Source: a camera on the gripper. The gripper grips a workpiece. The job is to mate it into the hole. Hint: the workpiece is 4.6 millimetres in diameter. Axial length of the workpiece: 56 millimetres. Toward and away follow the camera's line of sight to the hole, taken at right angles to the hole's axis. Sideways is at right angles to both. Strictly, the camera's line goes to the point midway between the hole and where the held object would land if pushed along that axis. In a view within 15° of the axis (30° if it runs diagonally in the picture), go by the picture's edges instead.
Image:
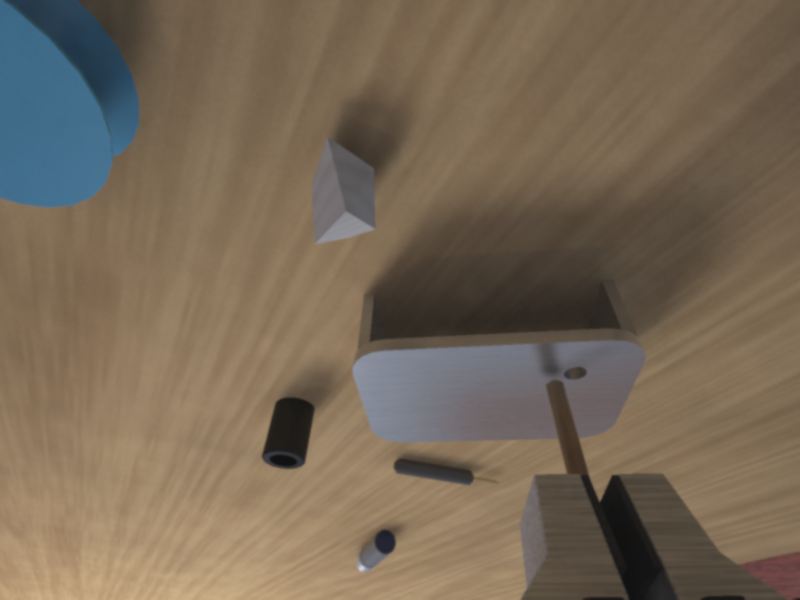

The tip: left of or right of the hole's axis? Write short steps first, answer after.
Tip at [553, 382], hole at [575, 373]
Gap along the axis ≈ 1.7 mm
Pushed straight in, it lands at [552, 377]
Its miss has a component of 23.4 px left
Scale that way ≈ 4.09 px/mm
Offset = 23.4 / 4.09 = 5.7 mm
Answer: Left

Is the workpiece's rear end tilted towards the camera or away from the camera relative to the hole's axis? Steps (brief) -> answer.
If it were straight, the workpiece would be seen about 58° from end-on
It's seen about 63° from end-on
Its rear end leans 63 - 58 = 5° away from the camera, so its tip points towards the camera
Answer: Away
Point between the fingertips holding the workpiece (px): [588, 501]
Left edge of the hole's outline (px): [564, 375]
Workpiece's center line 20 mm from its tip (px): [574, 460]
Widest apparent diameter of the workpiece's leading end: 13 px
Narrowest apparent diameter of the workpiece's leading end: 6 px
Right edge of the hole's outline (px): [587, 371]
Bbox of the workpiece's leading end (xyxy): [547, 379, 560, 385]
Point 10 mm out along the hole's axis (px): [585, 408]
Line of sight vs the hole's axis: 58°
